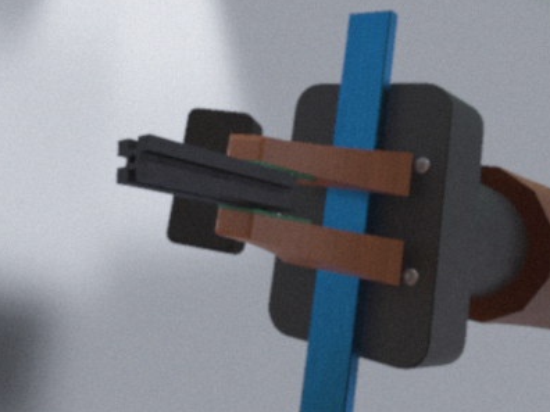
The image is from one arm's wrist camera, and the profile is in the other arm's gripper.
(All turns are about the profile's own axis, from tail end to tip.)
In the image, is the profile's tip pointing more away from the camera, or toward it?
Toward
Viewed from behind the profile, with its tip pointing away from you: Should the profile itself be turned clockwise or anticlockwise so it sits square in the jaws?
Anticlockwise
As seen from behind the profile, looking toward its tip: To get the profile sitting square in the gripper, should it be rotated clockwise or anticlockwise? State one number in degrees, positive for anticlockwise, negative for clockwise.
12
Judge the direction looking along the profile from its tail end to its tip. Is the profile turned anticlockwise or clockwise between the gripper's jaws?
Clockwise
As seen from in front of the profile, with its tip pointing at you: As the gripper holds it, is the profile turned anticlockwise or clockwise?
Anticlockwise
